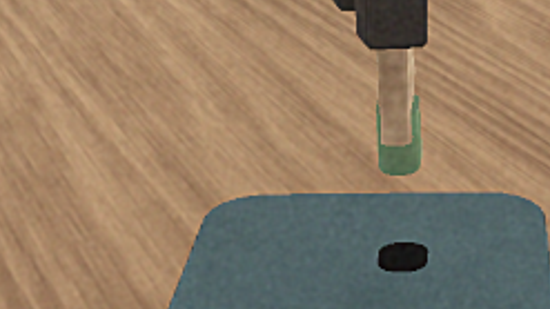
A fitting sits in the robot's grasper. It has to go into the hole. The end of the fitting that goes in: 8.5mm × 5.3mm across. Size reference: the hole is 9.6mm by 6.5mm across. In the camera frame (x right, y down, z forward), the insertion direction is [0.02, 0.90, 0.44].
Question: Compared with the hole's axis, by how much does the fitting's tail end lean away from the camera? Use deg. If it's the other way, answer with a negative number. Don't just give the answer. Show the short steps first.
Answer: If it were straight, the fitting would be seen about 69° from end-on
It's seen about 67° from end-on
Its tail end leans 69 - 67 = 2° closer to the camera, so its tip points farther from the camera
Answer: -2
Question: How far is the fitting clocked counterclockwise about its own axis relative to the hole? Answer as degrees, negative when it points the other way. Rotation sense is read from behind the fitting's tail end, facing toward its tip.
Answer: -2
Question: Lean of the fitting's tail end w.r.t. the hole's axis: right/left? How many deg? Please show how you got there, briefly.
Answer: Tip at (400, 162)
10 mm back along its center line: (397, 90)
If it were straight, that would be at (398, 88)
The difference has a component of 1.3 px left
At about 7.93 px/mm, that's 1.3 / 7.93 = 0.2 mm
Its tail end leans asin(0.2 / 10) = 1° that way, so its tip points right
Answer: 1° left
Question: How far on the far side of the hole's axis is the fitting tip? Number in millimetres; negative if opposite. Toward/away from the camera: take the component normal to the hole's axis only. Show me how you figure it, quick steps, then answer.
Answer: Tip at (400, 162), hole at (402, 256)
Gap along the axis ≈ 11.7 mm
Pushed straight in, it lands at (403, 245)
Its miss has a component of 11.0 px farther from the camera
Scale that way ≈ 3.11 px/mm
Offset = 11.0 / 3.11 = 3.5 mm
Answer: 3.5
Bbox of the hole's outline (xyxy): [377, 241, 428, 272]
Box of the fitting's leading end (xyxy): [380, 150, 421, 175]
